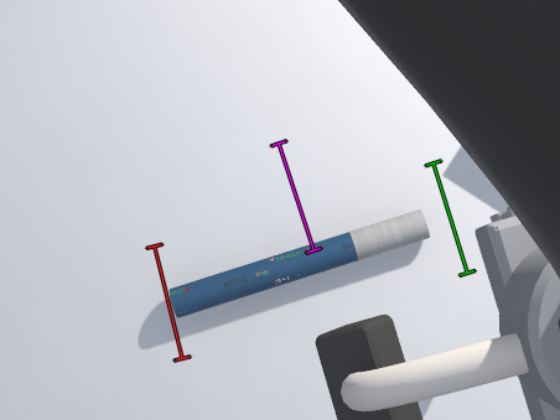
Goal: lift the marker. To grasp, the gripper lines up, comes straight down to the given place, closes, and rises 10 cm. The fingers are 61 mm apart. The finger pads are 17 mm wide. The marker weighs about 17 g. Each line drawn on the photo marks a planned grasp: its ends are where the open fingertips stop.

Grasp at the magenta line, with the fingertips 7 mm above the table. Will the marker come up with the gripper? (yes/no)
no
